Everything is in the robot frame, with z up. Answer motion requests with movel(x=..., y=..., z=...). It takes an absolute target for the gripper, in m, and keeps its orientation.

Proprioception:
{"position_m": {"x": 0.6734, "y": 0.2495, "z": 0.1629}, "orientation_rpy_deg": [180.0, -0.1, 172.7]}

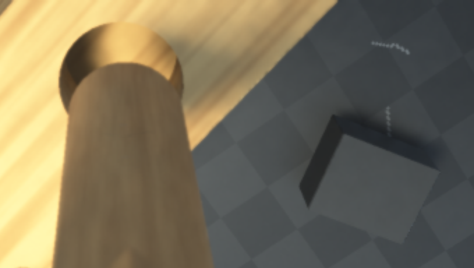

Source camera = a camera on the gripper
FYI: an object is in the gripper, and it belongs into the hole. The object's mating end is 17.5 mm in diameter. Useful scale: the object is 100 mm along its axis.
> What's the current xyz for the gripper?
{"x": 0.6734, "y": 0.2495, "z": 0.1629}

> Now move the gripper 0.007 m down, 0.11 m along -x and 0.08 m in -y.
movel(x=0.5634, y=0.1695, z=0.1559)

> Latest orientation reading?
[180.0, -0.1, 172.7]
